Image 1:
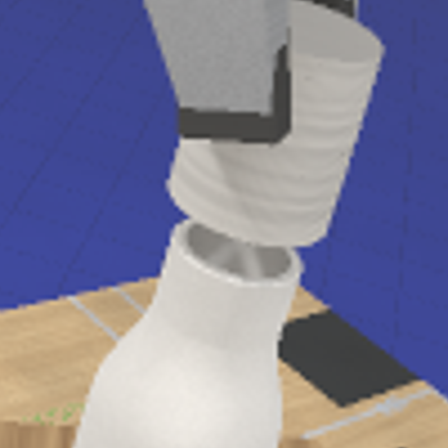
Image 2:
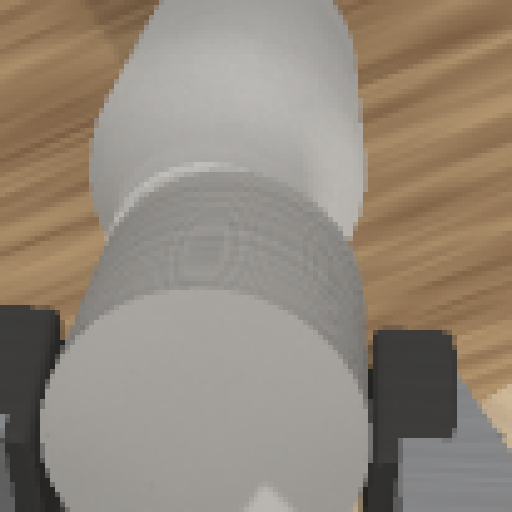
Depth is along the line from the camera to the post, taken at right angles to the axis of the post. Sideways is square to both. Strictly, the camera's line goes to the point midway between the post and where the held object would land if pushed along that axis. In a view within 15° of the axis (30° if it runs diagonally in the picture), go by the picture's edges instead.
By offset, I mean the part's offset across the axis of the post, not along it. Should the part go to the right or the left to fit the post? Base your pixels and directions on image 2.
It should go to the left.
